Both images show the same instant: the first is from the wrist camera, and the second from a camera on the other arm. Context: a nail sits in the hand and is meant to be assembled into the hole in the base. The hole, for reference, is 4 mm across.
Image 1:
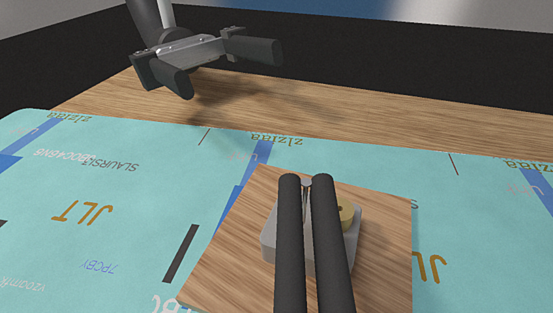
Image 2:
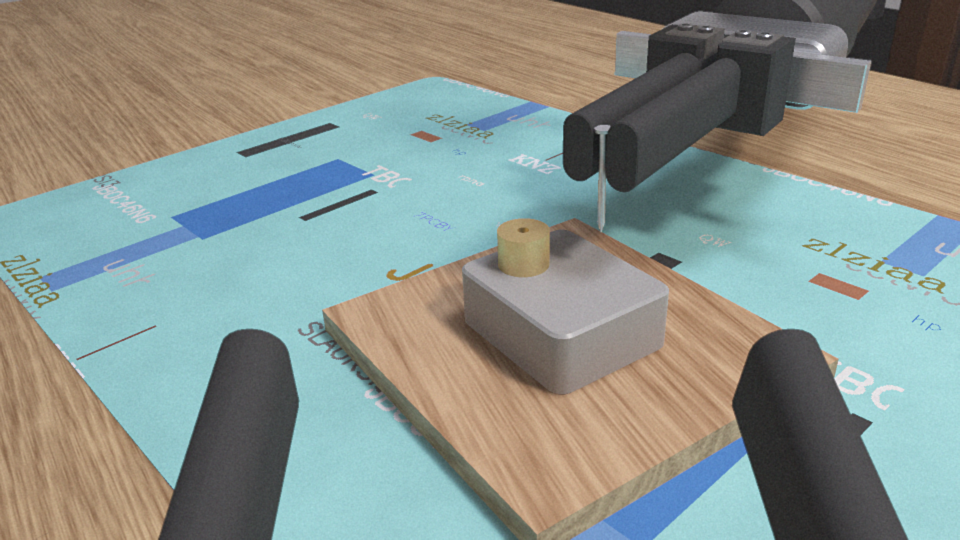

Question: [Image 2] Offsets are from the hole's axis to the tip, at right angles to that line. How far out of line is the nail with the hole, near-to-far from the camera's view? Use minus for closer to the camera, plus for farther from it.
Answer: -2 mm

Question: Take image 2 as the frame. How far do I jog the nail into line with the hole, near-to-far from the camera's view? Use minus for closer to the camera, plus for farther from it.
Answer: +2 mm

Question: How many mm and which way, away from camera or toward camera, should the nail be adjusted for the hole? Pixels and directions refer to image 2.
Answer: 2 mm away from the camera.

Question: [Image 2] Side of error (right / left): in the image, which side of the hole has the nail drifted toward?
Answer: Right

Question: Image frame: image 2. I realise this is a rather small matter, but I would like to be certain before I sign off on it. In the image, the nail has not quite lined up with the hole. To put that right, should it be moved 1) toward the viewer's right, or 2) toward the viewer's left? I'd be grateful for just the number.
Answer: 2

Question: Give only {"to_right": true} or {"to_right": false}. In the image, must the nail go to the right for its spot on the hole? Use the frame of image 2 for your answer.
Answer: {"to_right": false}
